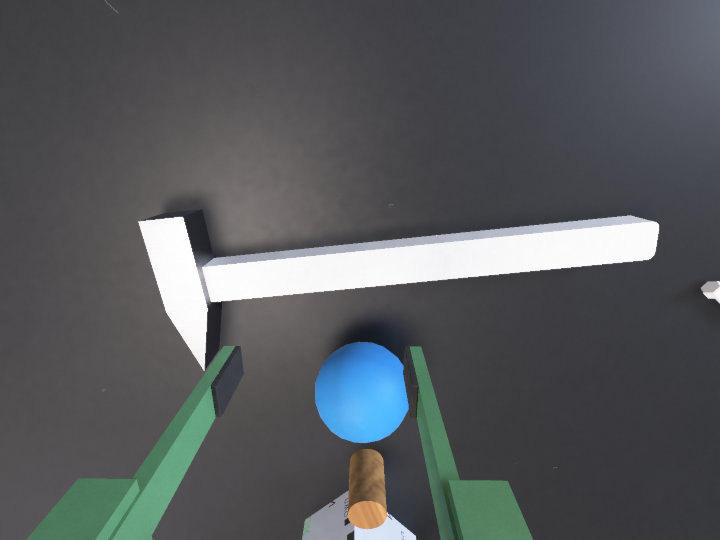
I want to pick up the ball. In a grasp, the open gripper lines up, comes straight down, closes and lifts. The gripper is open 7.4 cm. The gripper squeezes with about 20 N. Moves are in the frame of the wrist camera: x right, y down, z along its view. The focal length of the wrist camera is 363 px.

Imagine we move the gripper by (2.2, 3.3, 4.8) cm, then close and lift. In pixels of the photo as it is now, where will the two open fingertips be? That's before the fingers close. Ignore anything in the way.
(306, 394) and (431, 395)

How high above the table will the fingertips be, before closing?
3.4 cm

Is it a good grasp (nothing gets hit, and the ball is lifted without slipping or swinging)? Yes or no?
Yes

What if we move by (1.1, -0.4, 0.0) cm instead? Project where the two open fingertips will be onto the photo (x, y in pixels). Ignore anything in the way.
(265, 351) and (426, 351)

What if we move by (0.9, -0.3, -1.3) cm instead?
(254, 360) and (428, 361)

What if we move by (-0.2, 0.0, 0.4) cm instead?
(241, 357) and (398, 357)

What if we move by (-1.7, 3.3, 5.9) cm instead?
(245, 388) and (364, 389)

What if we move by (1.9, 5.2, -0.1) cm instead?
(282, 472) and (444, 473)

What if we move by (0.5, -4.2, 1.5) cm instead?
(261, 268) and (409, 268)

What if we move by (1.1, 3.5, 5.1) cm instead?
(288, 397) and (412, 398)

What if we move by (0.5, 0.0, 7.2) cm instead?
(285, 332) and (398, 333)
